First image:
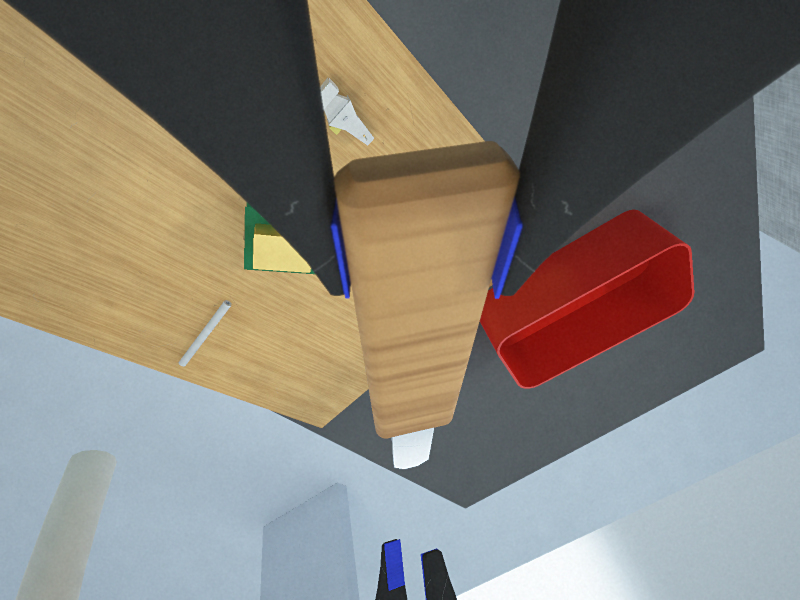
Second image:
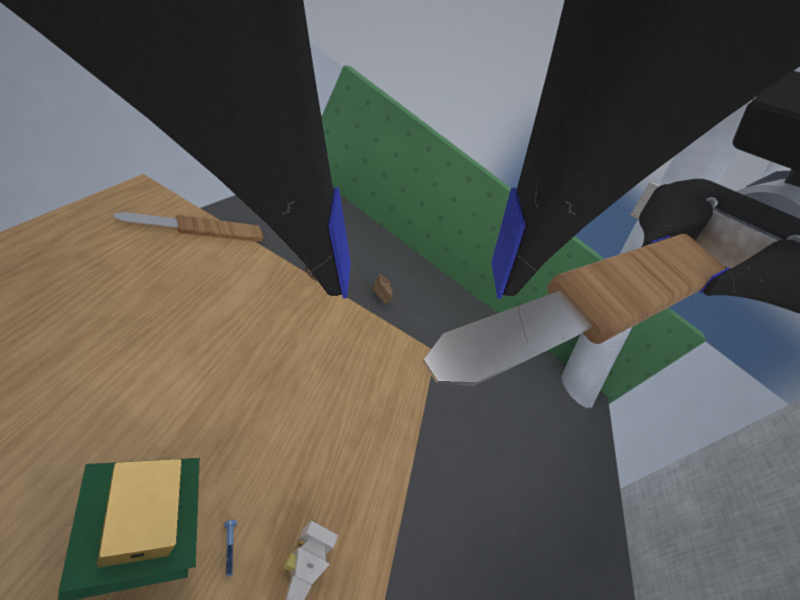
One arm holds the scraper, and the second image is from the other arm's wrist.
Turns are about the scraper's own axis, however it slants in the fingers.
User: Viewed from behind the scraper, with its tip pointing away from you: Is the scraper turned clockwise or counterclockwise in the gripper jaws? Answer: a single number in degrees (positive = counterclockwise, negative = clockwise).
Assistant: 13
